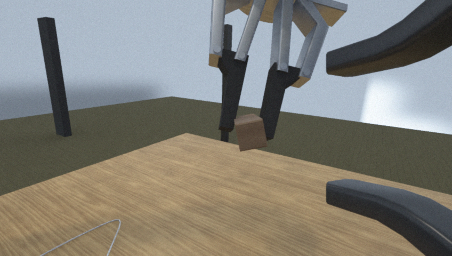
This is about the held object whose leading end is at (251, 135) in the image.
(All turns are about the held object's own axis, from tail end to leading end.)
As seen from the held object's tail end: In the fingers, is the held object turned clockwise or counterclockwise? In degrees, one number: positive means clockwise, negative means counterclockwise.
25
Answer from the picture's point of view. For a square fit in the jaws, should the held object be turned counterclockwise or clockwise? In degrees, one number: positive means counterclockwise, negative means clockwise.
-25
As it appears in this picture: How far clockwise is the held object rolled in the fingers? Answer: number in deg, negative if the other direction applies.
-25
